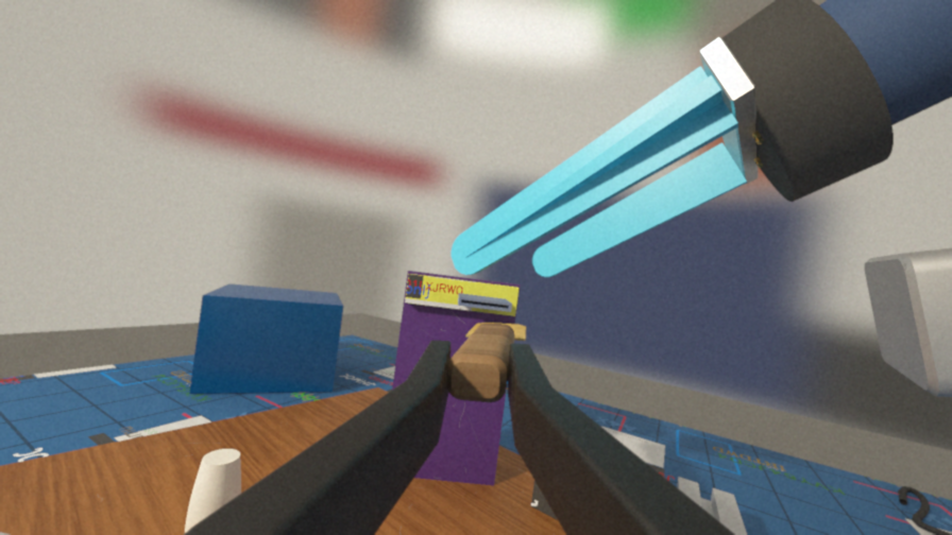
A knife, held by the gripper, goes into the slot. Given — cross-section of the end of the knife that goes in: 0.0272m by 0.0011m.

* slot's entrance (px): x=485, y=304
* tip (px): x=501, y=323
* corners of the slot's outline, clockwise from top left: x=461, y=299, x=509, y=305, x=508, y=308, x=461, y=303
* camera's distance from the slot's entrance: 22.1 cm

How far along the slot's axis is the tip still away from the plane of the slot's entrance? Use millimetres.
Hard to tell when looking along the axis: roughly 0 to 12 mm. A side view would settle it.
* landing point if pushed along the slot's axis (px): x=500, y=322
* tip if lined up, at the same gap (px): x=485, y=305
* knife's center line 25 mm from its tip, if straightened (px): x=508, y=331

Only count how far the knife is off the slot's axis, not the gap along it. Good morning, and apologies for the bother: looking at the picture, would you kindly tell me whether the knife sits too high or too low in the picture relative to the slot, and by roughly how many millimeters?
Too low, by 10.8 mm

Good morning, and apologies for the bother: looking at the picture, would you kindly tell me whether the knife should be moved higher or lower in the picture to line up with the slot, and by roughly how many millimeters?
Higher, by 10.8 mm

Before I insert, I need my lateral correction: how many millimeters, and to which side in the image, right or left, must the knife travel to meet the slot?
9.3 mm, left

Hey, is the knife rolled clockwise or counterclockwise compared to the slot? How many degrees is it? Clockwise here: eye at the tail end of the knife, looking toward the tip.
5.2° counterclockwise

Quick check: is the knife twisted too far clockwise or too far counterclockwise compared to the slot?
counterclockwise

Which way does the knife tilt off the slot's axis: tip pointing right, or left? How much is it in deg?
11.1° right

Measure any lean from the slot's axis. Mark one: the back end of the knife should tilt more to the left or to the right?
right
